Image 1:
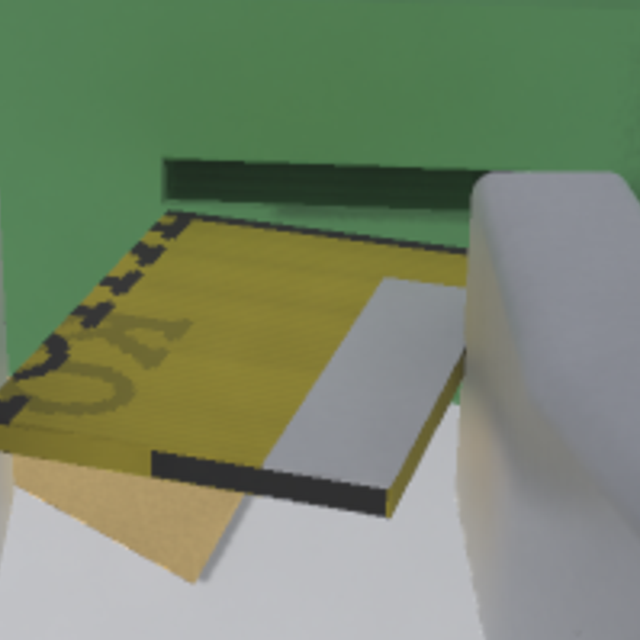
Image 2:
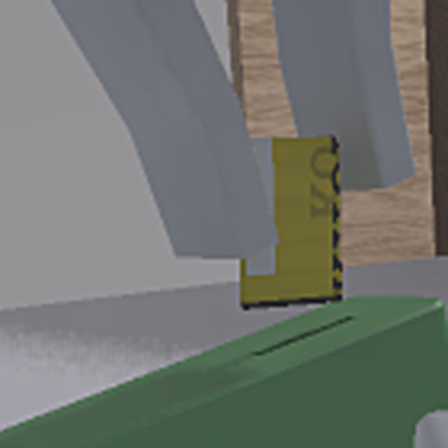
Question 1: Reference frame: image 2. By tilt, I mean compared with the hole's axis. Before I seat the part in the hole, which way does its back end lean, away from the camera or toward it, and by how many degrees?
Away from the camera, by 8 degrees.
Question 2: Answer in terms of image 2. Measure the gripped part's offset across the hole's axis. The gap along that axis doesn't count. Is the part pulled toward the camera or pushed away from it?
pushed
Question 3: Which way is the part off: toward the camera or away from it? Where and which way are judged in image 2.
Away from the camera, 1.3 mm.
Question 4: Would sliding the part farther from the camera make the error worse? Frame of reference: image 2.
Yes
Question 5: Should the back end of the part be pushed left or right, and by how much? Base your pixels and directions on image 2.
Left, 10°
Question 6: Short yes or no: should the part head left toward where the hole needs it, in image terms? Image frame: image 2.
No
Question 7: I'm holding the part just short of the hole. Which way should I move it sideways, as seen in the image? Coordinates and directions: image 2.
Right.
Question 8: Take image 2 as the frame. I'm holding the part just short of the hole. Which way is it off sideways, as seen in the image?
Left.
